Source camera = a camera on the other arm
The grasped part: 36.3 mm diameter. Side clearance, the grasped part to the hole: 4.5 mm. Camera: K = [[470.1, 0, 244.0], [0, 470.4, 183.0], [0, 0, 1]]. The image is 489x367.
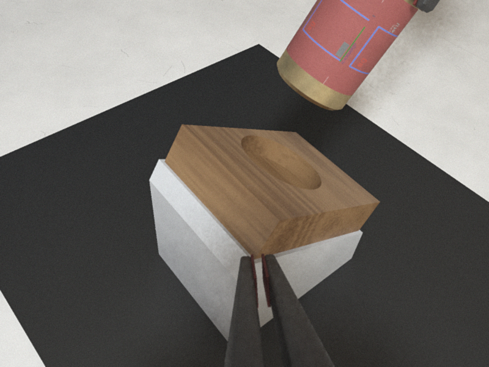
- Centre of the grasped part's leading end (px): x=307, y=88
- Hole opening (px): x=281, y=161
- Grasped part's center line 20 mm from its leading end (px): x=334, y=50
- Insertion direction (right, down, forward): [-0.45, 0.79, 0.42]
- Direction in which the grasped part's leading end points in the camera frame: [-0.51, 0.71, 0.48]
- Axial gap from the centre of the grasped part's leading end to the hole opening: 38.3 mm
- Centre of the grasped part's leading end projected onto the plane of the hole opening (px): x=268, y=156
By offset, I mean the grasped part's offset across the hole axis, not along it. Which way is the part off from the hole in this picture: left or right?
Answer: left
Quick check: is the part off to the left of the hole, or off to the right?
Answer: It's off to the left.
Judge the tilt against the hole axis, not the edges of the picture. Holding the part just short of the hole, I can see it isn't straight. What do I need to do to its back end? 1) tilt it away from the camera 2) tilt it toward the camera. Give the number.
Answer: 1
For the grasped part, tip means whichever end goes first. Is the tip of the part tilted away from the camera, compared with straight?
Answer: Yes
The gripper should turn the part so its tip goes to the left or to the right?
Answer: So the tip goes to the right.
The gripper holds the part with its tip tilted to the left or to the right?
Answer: The tip is tilted to the left.
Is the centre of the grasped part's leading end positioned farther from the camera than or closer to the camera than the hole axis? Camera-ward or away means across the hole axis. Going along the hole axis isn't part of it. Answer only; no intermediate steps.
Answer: Closer
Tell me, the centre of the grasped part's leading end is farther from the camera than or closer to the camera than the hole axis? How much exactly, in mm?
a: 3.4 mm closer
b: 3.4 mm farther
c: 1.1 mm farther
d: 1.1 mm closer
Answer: a
